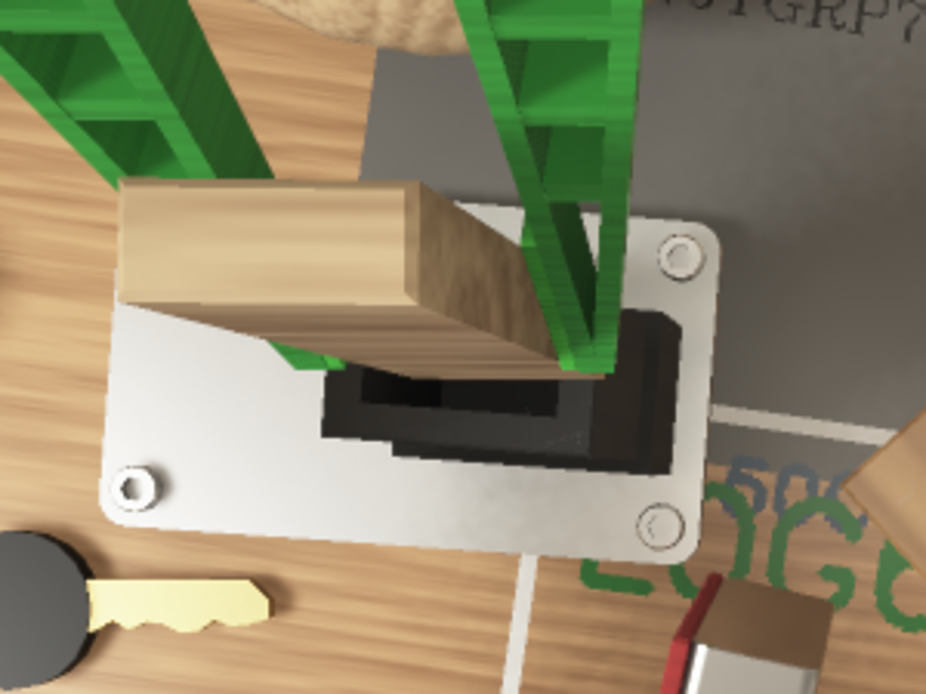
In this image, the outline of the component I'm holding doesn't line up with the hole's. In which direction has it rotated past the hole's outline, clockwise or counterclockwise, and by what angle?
Counterclockwise, 4°.
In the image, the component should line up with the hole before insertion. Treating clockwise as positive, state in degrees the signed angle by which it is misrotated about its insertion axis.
-4°
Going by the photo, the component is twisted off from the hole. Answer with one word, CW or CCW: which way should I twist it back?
CW
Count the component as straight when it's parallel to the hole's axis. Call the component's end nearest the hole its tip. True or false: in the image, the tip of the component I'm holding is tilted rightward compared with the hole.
True
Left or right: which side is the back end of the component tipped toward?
Left
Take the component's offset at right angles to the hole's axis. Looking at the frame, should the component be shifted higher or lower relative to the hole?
Lower
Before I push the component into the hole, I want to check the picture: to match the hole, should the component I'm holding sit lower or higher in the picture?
lower
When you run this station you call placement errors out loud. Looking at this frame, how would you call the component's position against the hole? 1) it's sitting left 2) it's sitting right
2
